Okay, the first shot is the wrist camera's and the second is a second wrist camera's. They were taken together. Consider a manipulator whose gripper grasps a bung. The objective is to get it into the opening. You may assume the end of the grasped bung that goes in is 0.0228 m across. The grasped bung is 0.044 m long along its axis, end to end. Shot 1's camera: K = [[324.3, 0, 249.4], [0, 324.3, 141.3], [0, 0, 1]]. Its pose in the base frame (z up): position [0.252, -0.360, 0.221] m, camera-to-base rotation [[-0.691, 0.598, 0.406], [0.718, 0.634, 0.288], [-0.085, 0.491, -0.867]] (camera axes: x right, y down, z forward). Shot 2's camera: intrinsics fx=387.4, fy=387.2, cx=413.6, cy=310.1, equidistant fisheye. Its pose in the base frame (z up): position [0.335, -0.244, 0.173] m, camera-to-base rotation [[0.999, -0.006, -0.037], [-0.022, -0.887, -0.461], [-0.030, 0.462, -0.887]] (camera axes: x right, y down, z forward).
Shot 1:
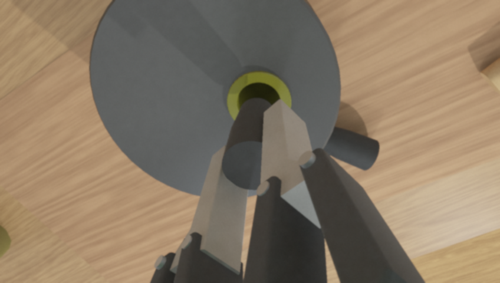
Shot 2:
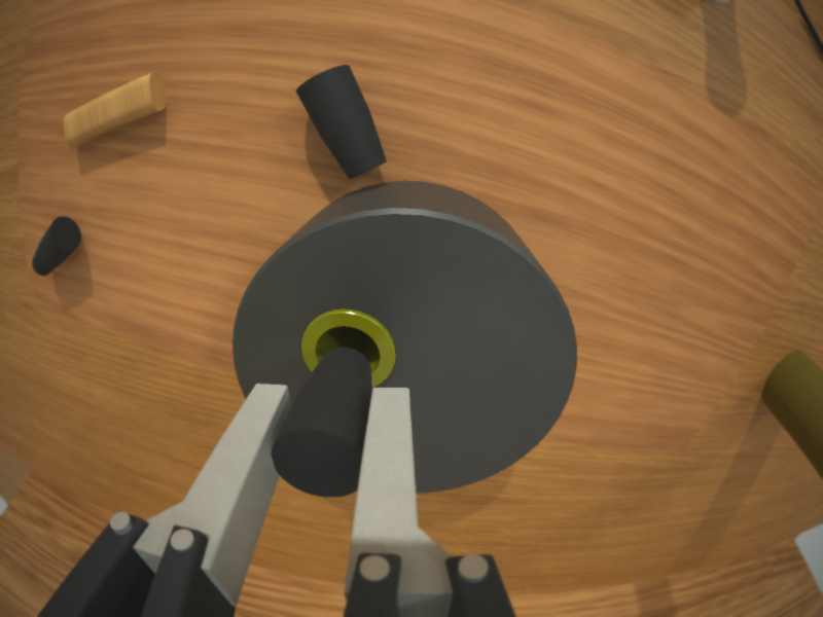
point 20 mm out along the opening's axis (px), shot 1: [256, 119]
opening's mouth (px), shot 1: [258, 103]
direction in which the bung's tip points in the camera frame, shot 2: [0.00, -0.40, 0.92]
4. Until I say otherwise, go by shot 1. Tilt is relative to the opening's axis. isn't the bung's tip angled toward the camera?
yes
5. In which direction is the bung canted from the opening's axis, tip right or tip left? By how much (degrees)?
left, 2 degrees
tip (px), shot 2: [345, 370]
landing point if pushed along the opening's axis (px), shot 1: [258, 105]
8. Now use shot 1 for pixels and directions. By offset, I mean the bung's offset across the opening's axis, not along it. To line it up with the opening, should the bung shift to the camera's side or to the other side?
the camera's side
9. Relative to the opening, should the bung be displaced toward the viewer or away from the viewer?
Toward the viewer
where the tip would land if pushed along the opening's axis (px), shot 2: [350, 353]
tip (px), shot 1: [256, 113]
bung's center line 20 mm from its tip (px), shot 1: [255, 134]
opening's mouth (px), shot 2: [347, 354]
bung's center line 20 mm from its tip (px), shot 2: [334, 407]
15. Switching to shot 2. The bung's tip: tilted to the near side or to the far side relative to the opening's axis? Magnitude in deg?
far side, 4 degrees
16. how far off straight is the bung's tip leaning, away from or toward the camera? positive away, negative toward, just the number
+4°
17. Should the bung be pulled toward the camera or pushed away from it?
pushed
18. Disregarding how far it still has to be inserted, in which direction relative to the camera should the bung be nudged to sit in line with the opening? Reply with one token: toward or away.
away
